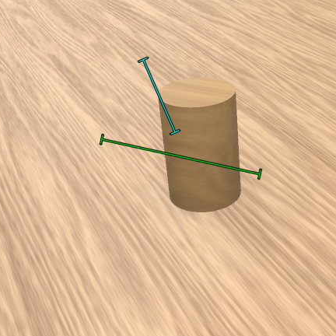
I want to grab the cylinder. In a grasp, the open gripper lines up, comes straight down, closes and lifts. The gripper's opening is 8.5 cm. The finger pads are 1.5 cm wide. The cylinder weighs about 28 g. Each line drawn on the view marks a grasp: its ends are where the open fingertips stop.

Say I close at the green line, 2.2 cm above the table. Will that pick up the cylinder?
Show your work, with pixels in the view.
Open fingertips: (101, 139) and (259, 174)
Way in: clear.
The fingers overlap it by 3.0 cm from their tips.
Width at the pads: 3.3 cm
Once gripped, the pads press on it about 5° from head-on.
Weight: about 28 g
Center of mass: (201, 144), 0.8 cm horizontally from the middle of where it's gripped
The pads can hold that.
Answer: Yes
